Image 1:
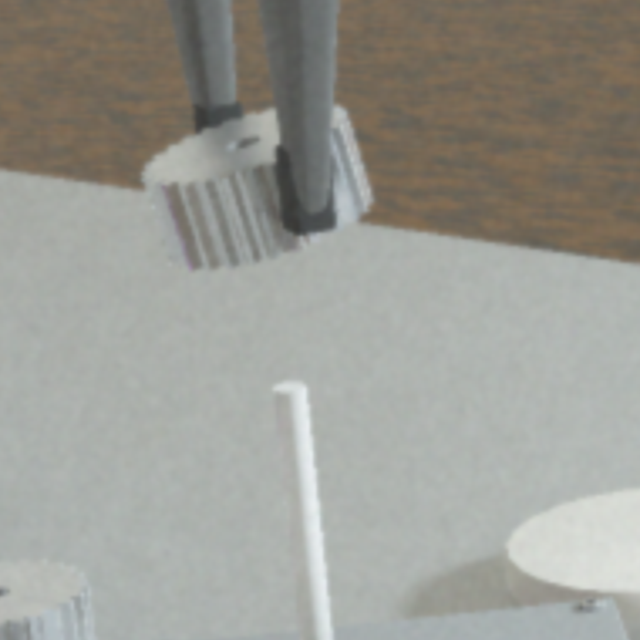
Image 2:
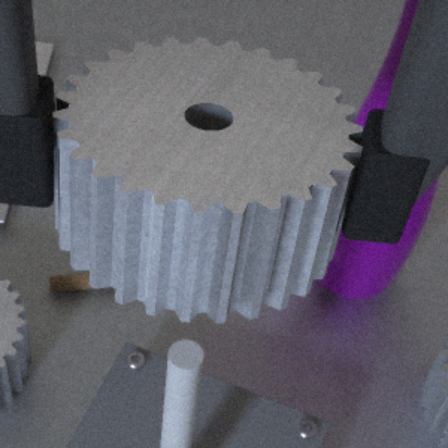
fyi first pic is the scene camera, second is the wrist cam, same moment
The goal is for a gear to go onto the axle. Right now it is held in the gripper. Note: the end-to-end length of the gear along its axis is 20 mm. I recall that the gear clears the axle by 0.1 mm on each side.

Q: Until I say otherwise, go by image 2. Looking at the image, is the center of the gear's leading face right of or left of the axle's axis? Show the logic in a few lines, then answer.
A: Leading end at (195, 226), axle at (186, 354)
Gap along the axis ≈ 36.0 mm
Pushed straight on, it lands at (182, 351)
Its miss has a component of 4.4 px left
Scale that way ≈ 5.07 px/mm
Offset = 4.4 / 5.07 = 0.9 mm
Final answer: Left

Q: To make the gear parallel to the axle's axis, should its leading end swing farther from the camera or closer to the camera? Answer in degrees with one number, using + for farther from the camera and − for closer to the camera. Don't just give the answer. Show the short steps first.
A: If it were straight, the gear would be seen about 42° from end-on
It's seen about 53° from end-on
Its rear end leans 53 - 42 = 11° farther from the camera, so its leading end points closer to the camera
Final answer: +11

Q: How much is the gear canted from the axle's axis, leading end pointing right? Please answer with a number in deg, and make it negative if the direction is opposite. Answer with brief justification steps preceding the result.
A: Leading end at (195, 226)
10 mm back along its center line: (202, 173)
If it were straight, that would be at (200, 182)
The difference has a component of 0.7 px right
At about 6.47 px/mm, that's 0.7 / 6.47 = 0.1 mm
Its rear end leans asin(0.1 / 10) = 1° that way, so its leading end points left
Final answer: -1

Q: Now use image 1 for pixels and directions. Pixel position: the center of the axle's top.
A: (289, 386)

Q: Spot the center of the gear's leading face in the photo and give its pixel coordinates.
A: (270, 227)

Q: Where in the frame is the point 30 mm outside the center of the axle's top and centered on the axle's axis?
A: (275, 253)

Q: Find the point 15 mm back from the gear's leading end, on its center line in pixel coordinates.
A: (250, 163)

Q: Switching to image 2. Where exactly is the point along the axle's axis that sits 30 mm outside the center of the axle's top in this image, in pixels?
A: (197, 254)

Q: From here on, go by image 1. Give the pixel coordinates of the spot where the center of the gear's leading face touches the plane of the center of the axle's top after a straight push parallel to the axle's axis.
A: (287, 388)

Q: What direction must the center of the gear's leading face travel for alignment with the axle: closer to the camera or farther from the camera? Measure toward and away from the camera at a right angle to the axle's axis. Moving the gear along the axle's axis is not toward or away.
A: Farther
